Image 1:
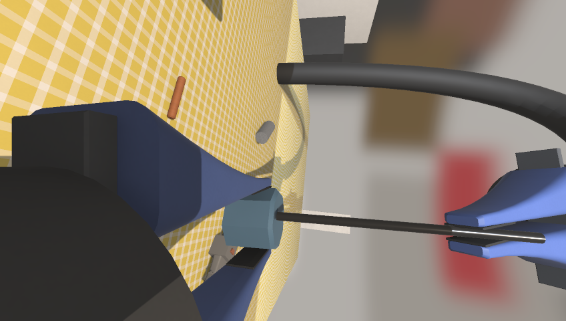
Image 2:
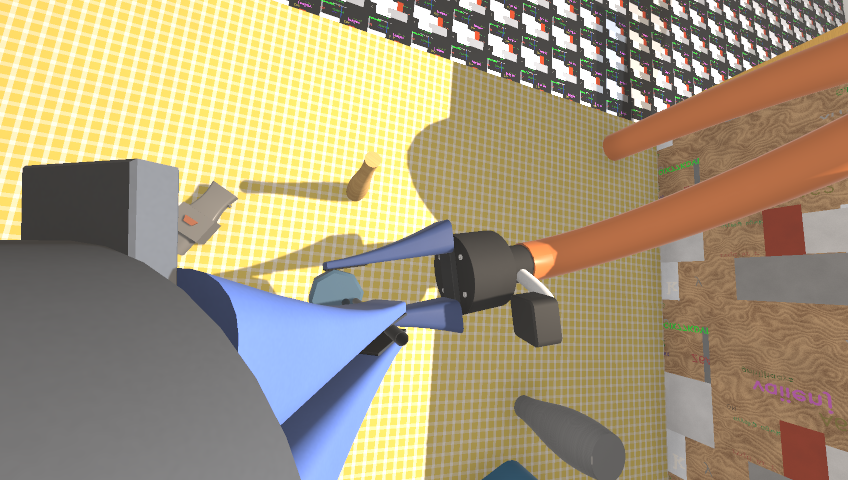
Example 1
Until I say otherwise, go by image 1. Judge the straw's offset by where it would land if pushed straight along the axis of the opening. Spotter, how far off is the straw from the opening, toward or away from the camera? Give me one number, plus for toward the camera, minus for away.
+7.3 mm

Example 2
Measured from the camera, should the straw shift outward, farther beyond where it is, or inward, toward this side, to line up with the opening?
Outward

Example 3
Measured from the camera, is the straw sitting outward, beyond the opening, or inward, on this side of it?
Inward

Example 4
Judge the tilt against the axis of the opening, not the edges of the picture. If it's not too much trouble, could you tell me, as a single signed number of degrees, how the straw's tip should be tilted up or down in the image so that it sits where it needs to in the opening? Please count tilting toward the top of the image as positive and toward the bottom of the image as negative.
-2°

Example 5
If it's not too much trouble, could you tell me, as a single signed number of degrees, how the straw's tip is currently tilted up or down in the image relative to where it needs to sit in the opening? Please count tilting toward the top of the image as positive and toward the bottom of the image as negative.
+2°

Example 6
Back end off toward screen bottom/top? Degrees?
Toward screen bottom, 2°

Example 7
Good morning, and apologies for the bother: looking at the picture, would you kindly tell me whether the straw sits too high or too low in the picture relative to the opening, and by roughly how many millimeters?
Too low, by 1.8 mm

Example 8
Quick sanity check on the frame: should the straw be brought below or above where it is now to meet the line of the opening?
Above

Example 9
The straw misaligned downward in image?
Yes
